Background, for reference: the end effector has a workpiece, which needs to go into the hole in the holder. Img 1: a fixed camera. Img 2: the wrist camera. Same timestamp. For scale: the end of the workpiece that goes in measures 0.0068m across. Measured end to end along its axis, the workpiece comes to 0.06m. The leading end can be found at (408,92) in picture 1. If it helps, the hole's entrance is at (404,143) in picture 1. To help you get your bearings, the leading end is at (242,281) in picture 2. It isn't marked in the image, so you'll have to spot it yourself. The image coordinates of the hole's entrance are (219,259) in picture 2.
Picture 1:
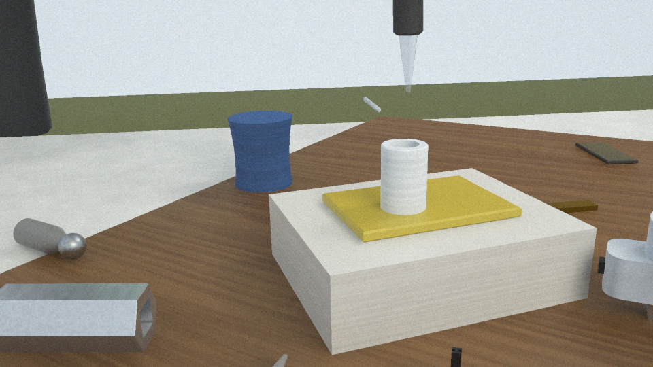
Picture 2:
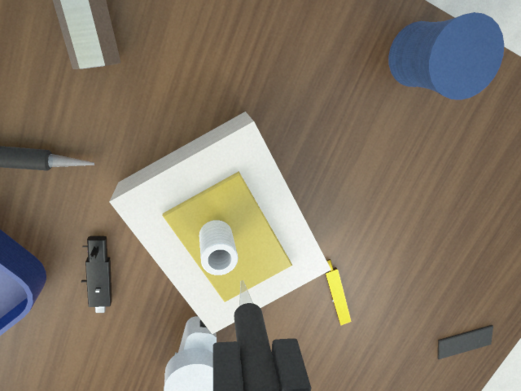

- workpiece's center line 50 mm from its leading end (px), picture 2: (258,376)
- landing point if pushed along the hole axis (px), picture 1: (407,138)

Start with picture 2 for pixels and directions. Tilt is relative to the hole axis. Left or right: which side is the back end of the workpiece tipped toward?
Left

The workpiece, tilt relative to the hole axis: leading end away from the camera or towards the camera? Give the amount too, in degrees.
away, 2 degrees

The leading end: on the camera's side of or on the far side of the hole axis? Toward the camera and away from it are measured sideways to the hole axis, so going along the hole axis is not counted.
far side

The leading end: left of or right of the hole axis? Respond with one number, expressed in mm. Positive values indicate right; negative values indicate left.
7.7
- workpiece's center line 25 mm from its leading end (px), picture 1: (408,21)
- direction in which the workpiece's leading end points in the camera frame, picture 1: [0.05, 0.94, 0.34]
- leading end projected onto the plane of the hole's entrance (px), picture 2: (237,259)
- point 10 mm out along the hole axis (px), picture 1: (405,116)
